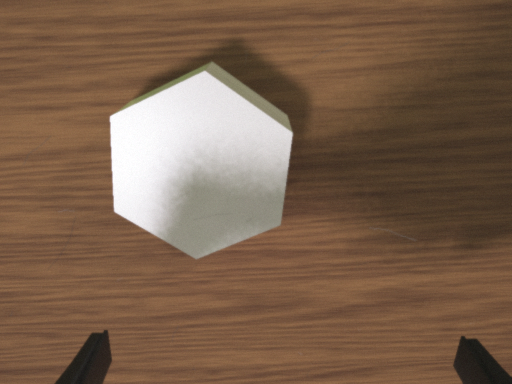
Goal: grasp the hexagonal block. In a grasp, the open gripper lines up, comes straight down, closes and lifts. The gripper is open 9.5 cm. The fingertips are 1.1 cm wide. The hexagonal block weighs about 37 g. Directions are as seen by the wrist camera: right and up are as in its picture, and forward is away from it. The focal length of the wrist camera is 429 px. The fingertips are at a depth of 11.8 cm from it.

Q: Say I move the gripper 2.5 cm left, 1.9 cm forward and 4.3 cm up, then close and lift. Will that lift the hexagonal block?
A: Yes

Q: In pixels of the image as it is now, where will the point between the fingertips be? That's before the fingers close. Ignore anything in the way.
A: [200, 190]

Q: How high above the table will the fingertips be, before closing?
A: 0.6 cm

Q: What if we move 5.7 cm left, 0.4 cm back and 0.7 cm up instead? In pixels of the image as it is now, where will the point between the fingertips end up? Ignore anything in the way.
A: [70, 328]
